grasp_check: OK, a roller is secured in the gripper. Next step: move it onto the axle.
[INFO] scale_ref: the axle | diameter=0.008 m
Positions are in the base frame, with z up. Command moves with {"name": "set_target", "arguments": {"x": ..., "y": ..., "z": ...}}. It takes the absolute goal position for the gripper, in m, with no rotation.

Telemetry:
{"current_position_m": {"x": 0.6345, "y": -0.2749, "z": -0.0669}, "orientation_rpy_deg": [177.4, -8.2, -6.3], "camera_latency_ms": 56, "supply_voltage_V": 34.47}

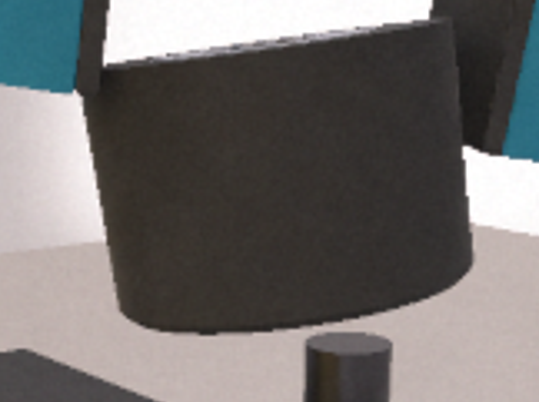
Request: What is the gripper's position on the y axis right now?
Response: -0.2749
